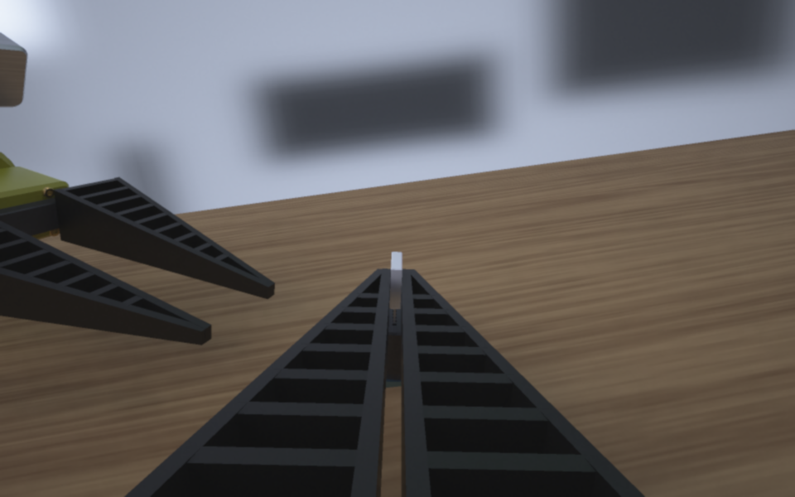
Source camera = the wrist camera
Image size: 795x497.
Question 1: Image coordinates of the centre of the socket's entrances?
(394, 317)
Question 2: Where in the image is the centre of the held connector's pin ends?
(394, 314)
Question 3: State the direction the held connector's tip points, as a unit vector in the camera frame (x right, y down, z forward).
[-0.04, 0.92, 0.39]
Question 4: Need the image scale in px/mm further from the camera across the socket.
1.3
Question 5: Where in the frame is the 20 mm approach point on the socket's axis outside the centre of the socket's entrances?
(395, 263)
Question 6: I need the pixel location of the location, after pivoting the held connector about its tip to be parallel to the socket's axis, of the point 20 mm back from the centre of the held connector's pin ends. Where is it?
(395, 260)
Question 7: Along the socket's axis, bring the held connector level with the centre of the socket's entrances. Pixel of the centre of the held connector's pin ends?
(394, 317)
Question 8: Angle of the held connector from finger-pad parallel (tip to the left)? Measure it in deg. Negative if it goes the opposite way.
1
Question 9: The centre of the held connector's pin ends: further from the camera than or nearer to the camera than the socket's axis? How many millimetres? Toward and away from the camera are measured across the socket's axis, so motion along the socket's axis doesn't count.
0 mm
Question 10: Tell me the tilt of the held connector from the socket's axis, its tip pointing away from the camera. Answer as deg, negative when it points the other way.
5
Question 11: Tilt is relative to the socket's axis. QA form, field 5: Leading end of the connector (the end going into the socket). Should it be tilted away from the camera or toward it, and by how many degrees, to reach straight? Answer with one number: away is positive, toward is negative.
-5°
